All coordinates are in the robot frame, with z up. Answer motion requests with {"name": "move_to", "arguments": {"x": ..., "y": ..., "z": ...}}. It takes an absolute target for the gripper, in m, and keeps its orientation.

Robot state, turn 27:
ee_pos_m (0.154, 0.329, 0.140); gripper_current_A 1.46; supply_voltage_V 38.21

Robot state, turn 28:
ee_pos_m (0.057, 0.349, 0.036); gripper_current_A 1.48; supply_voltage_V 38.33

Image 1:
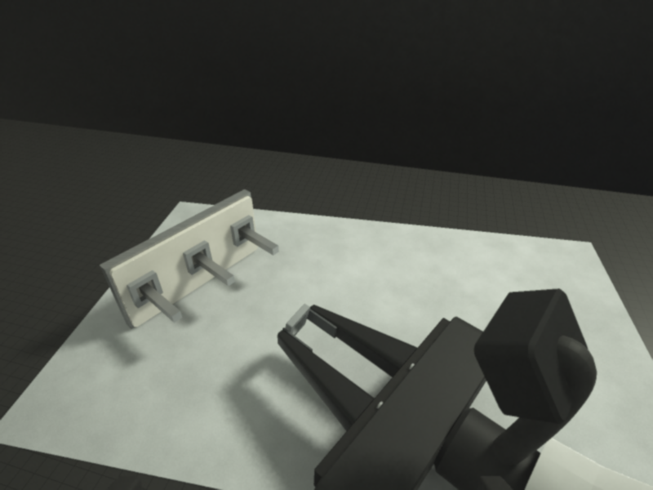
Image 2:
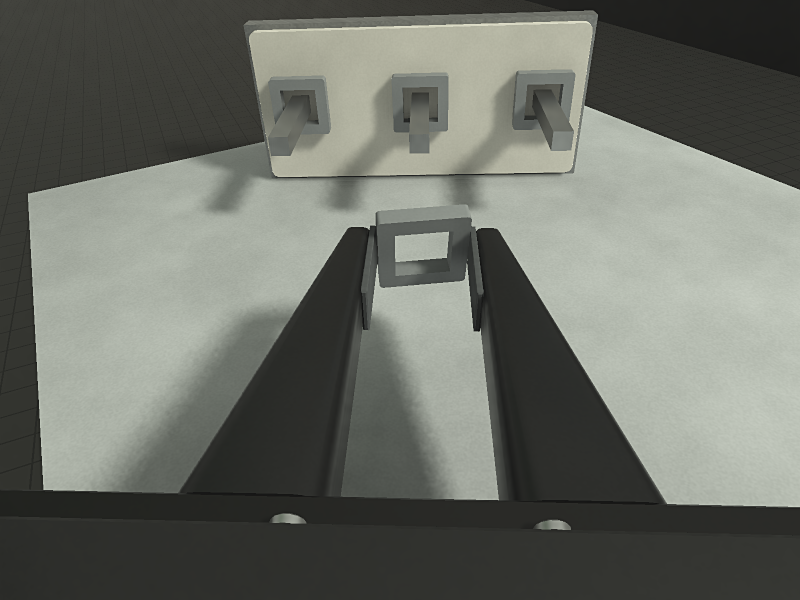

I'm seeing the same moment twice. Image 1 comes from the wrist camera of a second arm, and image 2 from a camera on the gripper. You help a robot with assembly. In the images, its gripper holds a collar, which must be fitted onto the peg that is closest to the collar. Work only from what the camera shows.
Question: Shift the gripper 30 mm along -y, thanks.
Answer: {"name": "move_to", "arguments": {"x": 0.057, "y": 0.319, "z": 0.036}}
